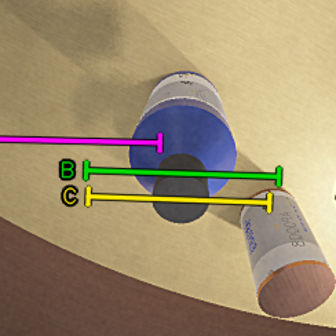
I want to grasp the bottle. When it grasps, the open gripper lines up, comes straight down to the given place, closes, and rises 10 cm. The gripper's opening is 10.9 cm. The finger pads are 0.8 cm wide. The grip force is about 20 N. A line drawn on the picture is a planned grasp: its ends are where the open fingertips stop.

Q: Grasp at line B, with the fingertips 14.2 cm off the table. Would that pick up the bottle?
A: Yes.
